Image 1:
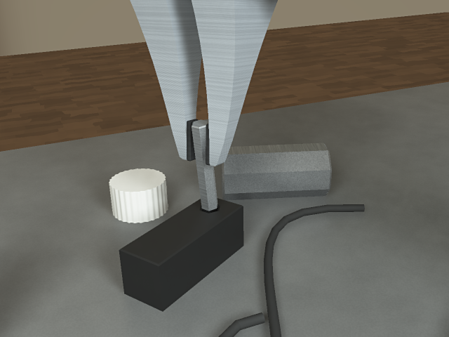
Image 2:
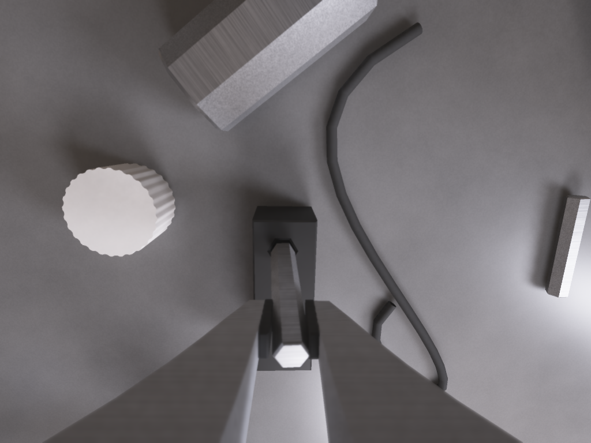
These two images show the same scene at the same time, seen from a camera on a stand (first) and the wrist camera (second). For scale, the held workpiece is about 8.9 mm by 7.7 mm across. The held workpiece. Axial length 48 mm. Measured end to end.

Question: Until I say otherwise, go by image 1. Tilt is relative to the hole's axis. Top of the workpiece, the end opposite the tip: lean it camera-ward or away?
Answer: Away
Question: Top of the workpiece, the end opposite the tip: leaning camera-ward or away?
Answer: Camera-ward
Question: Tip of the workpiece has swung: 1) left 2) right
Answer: 2
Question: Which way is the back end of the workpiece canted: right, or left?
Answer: It's canted left.
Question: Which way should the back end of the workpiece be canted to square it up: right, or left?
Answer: It should be canted right.
